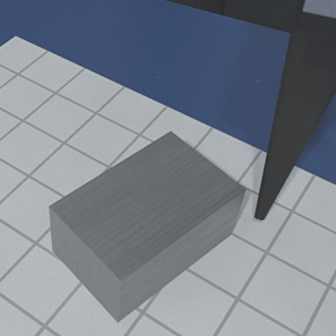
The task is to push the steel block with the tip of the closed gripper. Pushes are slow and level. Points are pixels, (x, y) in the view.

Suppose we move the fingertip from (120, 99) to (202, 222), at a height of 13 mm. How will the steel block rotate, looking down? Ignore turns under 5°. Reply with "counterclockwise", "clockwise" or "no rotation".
clockwise

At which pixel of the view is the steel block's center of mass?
(145, 221)

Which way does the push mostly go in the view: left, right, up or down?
down
